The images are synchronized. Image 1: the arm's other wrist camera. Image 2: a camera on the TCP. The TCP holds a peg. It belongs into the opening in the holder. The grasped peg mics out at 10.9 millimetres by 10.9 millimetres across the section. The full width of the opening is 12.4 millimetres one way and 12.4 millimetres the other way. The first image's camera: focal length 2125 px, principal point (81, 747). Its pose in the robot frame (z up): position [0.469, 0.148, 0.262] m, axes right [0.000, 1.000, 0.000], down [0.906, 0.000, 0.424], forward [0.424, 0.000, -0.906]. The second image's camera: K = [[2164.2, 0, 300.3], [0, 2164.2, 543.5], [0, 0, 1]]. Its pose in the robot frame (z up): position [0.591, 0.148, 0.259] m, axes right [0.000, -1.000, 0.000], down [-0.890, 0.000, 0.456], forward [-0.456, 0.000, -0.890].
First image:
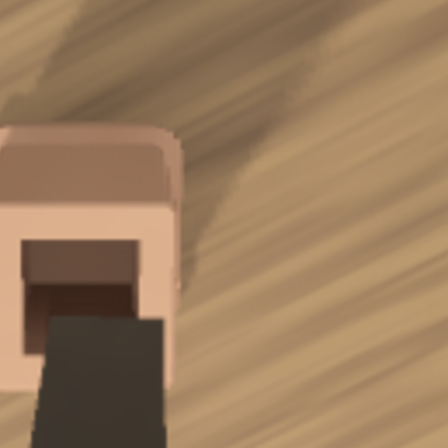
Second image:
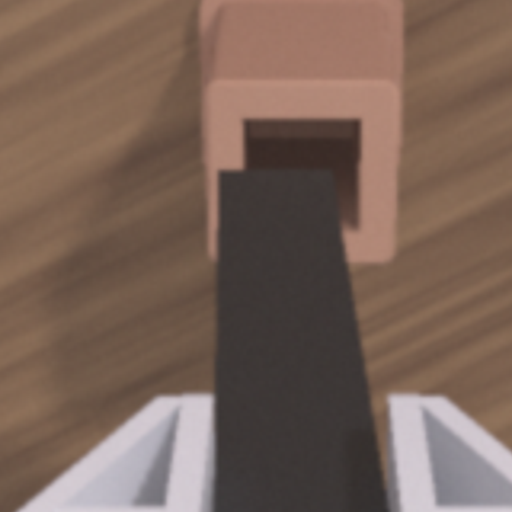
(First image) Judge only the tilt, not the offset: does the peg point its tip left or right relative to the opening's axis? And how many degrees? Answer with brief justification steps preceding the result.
Tip at (107, 372)
10 mm back along its center line: (104, 405)
If it were straight, that would be at (108, 400)
The difference has a component of 3.4 px left
At about 10.87 px/mm, that's 3.4 / 10.87 = 0.3 mm
Its back end leans asin(0.3 / 10) = 2° that way, so its tip points right
=> Right, 2°
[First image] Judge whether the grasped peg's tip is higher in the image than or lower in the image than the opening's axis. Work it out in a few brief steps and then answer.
Tip at (107, 372), opening at (80, 298)
Gap along the axis ≈ 22.0 mm
Pushed straight in, it lands at (104, 317)
Its miss has a component of 18.9 px down in the image
Scale that way ≈ 9.42 px/mm
Offset = 18.9 / 9.42 = 2.0 mm
=> Lower
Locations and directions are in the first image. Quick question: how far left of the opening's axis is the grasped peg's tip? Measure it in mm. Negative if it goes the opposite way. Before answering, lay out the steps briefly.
Tip at (107, 372), opening at (80, 298)
Gap along the axis ≈ 22.0 mm
Pushed straight in, it lands at (104, 317)
Its miss has a component of 24.3 px right
Scale that way ≈ 9.49 px/mm
Offset = 24.3 / 9.49 = 2.6 mm
=> -2.6
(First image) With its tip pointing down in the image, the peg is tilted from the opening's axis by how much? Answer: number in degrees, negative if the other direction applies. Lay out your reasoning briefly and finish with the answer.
Tip at (107, 372)
10 mm back along its center line: (104, 405)
If it were straight, that would be at (108, 400)
The difference has a component of 4.1 px down in the image
At about 10.59 px/mm, that's 4.1 / 10.59 = 0.4 mm
Its back end leans asin(0.4 / 10) = 2° that way, so its tip points up in the image
=> -2
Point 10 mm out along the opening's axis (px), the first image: (80, 321)
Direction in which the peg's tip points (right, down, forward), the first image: [0.03, -0.46, 0.89]
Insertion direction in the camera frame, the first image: [0.00, -0.42, 0.91]
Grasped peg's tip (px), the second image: (275, 224)
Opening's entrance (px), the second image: (301, 175)
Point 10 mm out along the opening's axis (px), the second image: (301, 205)
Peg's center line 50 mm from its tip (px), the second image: (289, 416)
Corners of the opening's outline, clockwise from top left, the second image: (242, 117), (361, 117), (359, 231), (243, 231)
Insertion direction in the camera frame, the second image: [0.00, -0.46, 0.89]
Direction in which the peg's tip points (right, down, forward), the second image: [-0.03, -0.42, 0.91]
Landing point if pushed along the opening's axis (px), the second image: (277, 156)
